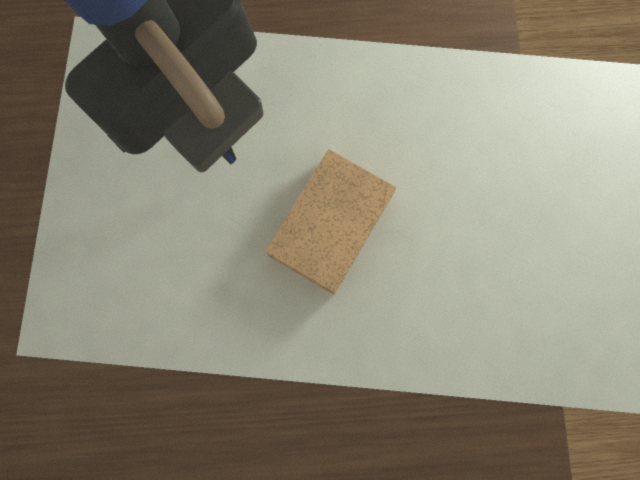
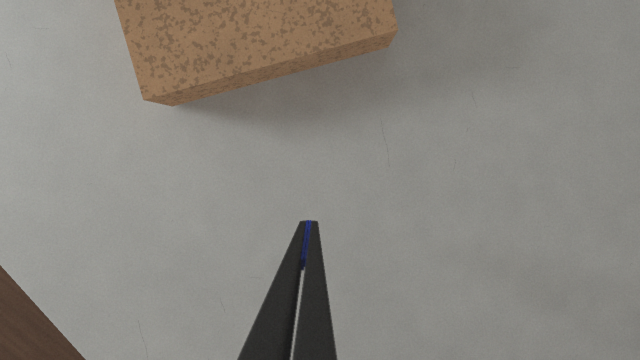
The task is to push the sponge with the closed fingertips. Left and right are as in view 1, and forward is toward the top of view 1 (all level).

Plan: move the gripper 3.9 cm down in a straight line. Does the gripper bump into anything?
Yes.
